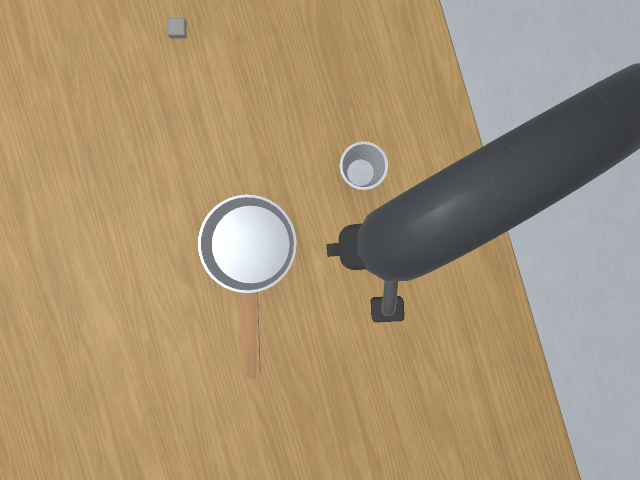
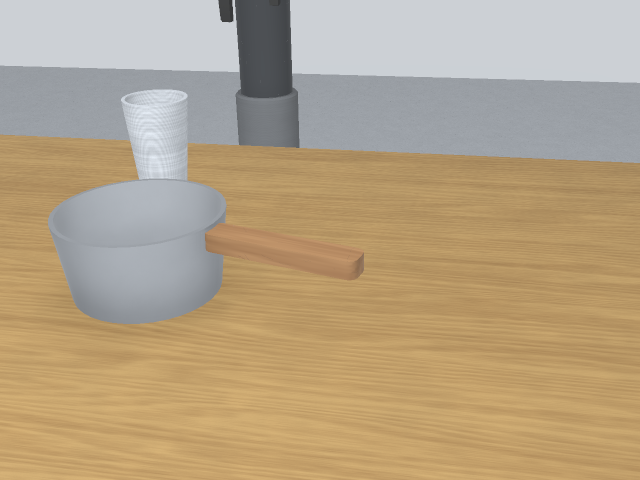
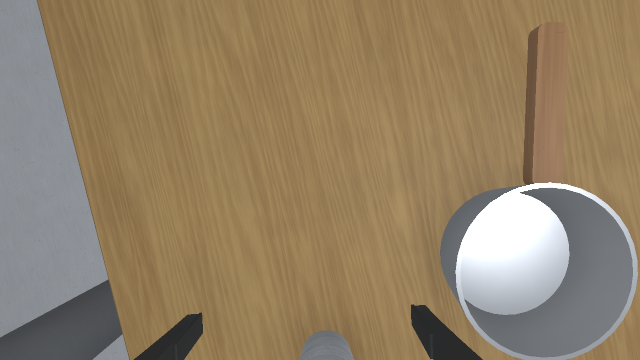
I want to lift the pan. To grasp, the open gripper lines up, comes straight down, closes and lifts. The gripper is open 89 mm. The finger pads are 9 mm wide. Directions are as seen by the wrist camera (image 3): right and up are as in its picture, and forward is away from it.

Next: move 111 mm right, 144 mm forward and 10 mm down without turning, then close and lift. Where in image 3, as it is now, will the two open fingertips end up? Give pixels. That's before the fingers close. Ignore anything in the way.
(396, 269) and (509, 265)

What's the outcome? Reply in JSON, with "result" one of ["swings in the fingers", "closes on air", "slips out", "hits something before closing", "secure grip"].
{"result": "secure grip"}

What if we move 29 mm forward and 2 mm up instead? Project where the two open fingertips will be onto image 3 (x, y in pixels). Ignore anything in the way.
(219, 298) and (397, 291)

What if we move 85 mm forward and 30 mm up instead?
(242, 228) and (380, 222)
